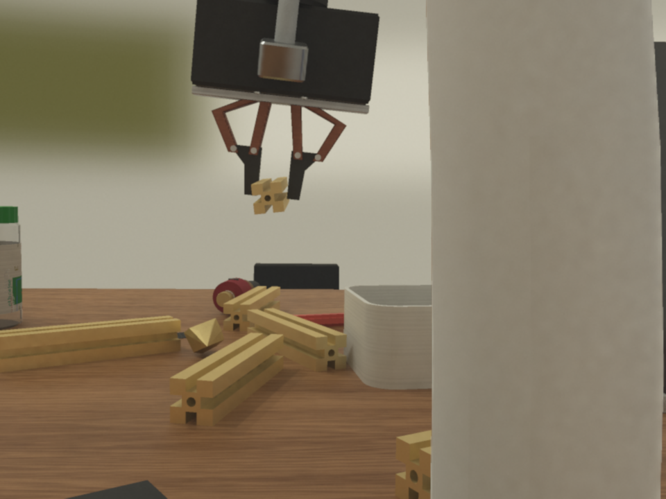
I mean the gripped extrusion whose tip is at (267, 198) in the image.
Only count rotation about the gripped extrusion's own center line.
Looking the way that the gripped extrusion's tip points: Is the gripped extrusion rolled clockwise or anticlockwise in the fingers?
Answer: clockwise
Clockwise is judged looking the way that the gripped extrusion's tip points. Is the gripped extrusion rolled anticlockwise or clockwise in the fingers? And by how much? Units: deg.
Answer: clockwise, 11.7°
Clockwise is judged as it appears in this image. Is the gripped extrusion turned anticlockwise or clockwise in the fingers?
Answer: anticlockwise
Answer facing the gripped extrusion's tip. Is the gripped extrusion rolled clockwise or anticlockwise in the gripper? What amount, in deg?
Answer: anticlockwise, 11.7°
